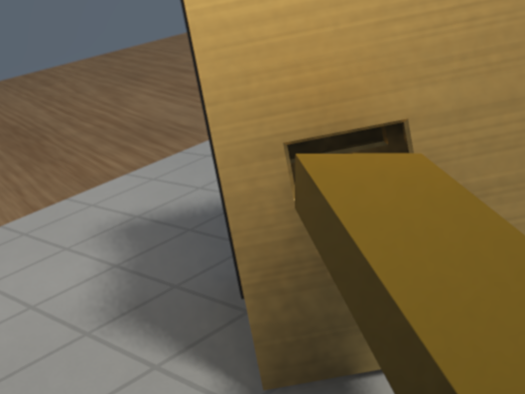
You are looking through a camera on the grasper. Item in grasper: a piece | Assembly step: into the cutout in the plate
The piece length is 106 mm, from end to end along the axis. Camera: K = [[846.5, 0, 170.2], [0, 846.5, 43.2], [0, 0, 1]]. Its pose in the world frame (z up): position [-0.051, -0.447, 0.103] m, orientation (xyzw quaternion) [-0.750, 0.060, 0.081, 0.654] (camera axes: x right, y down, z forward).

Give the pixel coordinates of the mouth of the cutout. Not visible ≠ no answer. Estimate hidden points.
(350, 159)

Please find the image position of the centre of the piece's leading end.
(356, 178)

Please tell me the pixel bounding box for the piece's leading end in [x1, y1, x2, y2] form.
[299, 157, 412, 199]

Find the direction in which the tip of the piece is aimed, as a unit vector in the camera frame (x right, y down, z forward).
[-0.02, -0.12, 0.99]

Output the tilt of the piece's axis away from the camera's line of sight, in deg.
21

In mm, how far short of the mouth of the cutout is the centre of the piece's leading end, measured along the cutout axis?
12.5 mm

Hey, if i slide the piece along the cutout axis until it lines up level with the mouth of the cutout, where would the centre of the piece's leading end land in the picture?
(344, 160)

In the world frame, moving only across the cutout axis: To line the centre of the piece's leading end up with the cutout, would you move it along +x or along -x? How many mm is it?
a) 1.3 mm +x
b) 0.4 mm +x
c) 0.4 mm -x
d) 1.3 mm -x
a

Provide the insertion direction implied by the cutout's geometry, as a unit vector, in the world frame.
[0.00, 1.00, 0.00]

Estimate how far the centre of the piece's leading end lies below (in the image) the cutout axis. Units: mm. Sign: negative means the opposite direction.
0.3

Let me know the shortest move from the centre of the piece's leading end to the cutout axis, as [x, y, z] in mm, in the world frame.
[1.3, 0.0, 0.0]

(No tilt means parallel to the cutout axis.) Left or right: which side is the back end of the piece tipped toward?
Right

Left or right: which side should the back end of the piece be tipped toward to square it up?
Left

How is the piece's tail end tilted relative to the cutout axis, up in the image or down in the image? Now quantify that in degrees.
1° up

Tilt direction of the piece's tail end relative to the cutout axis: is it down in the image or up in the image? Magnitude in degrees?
1° up

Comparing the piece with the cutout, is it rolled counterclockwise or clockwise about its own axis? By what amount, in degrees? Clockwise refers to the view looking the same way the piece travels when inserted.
12° clockwise

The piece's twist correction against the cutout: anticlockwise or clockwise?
The twist correction is anticlockwise.
